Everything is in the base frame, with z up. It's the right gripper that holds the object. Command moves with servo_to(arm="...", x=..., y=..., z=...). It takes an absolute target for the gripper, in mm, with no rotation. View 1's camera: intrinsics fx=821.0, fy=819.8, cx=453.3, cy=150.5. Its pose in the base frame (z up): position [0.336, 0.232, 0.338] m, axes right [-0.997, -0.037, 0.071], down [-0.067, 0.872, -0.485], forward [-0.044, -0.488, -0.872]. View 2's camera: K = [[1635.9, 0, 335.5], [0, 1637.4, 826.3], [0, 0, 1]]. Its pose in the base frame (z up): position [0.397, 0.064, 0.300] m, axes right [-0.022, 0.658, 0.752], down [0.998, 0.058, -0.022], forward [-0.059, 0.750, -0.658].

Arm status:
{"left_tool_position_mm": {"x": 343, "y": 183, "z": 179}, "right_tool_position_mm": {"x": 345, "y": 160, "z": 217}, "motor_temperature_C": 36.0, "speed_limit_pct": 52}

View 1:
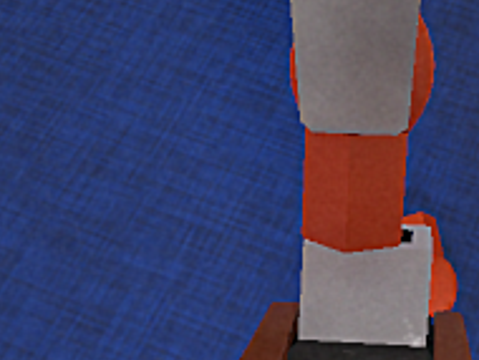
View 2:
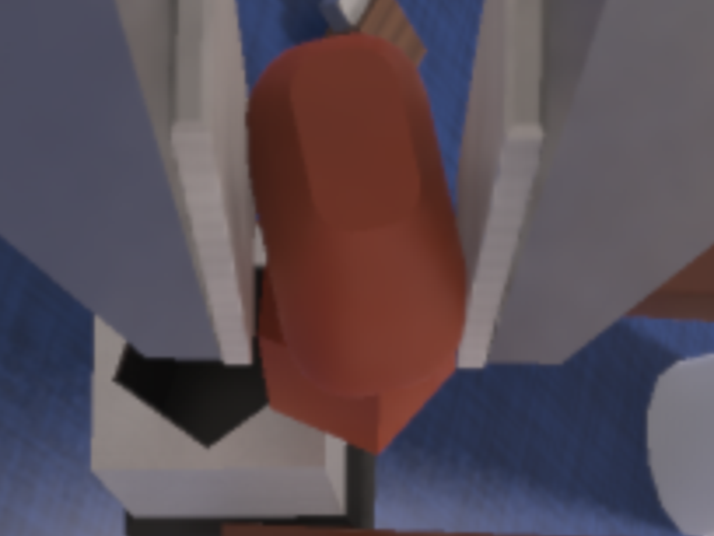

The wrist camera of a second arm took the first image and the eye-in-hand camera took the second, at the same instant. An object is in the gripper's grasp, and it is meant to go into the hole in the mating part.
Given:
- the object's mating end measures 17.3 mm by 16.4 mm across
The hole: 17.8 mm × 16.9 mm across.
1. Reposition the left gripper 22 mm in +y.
servo_to(arm="left", x=343, y=205, z=179)

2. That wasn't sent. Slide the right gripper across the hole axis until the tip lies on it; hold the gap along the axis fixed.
servo_to(arm="right", x=343, y=152, z=205)
